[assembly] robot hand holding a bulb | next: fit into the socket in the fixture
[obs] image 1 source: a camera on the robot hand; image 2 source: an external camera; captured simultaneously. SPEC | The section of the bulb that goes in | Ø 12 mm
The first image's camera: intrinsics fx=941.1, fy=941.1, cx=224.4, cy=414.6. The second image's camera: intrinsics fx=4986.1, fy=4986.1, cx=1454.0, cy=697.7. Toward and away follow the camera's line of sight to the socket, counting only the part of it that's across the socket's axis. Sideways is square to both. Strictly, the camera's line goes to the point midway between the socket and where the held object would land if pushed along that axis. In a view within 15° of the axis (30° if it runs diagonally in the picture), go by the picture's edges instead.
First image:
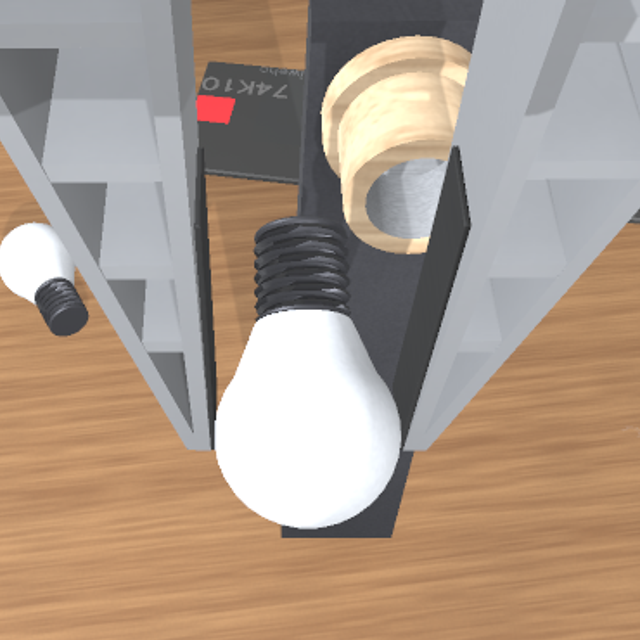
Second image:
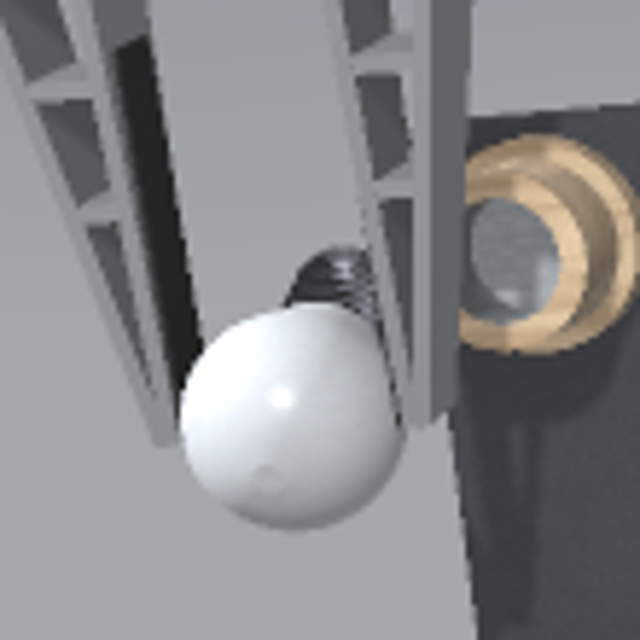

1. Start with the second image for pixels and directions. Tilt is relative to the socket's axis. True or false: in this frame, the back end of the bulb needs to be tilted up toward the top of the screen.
True
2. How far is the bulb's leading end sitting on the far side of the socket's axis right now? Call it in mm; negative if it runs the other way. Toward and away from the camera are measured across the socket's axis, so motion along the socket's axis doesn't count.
14.7
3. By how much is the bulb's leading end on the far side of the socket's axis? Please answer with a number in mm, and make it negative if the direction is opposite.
14.7
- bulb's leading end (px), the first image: [300, 233]
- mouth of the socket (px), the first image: [418, 200]
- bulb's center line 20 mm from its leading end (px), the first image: [305, 388]
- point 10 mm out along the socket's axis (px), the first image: [427, 257]
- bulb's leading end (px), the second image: [351, 293]
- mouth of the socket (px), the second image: [498, 261]
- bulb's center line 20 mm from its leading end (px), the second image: [307, 392]
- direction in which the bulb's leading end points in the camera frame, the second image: [0.04, -0.57, 0.82]
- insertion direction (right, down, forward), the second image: [0.10, -0.21, 0.97]
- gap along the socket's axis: 4.1 mm
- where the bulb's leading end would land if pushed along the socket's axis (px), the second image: [363, 288]
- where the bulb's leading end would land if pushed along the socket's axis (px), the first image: [299, 211]
